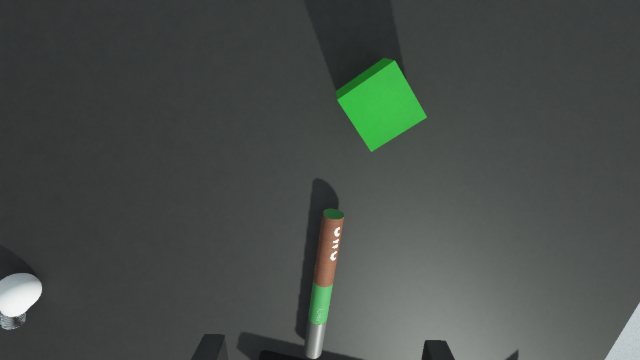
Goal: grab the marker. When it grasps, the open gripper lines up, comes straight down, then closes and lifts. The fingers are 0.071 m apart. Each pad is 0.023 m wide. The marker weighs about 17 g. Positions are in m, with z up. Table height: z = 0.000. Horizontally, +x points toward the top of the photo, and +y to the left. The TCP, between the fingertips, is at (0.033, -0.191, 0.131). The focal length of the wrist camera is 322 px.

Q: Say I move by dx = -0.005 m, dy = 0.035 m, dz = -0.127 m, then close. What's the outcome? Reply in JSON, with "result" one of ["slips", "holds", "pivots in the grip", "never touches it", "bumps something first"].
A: {"result": "bumps something first"}
